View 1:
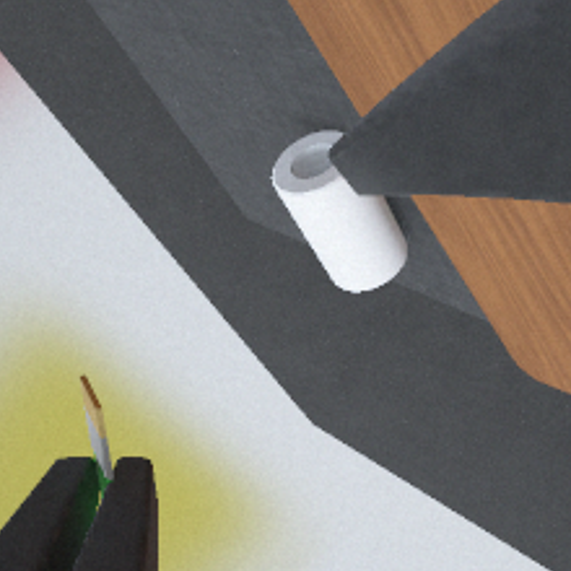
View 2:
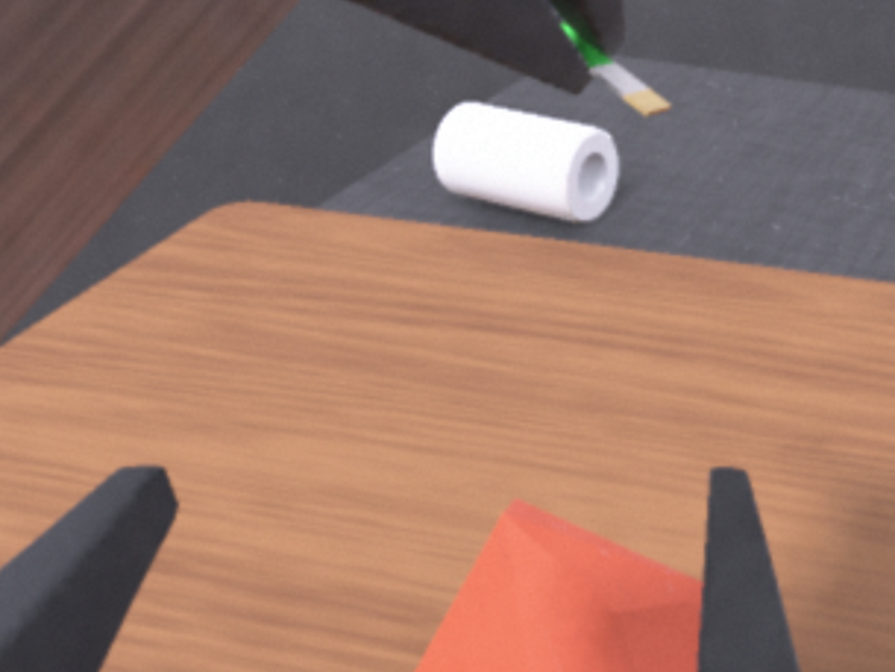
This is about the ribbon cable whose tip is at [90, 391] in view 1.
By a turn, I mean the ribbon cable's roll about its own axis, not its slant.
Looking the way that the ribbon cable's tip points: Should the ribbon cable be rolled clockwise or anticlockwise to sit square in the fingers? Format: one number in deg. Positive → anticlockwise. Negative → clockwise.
28
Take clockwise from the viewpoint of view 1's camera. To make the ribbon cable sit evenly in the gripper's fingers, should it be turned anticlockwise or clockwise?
Clockwise
